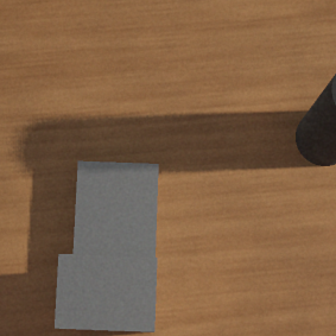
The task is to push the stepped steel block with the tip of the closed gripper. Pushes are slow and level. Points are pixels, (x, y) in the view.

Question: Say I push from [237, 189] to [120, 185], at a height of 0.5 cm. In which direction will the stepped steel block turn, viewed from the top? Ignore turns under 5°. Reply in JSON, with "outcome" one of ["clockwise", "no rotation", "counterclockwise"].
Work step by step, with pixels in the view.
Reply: In the view, it goes mostly left.
The center of mass is at [111, 276]. Projected to the push's height, it's at [113, 280].
The push's line passes above the center of mass.
Pushing left, above the center of mass, turns it counterclockwise.
Answer: {"outcome": "counterclockwise"}
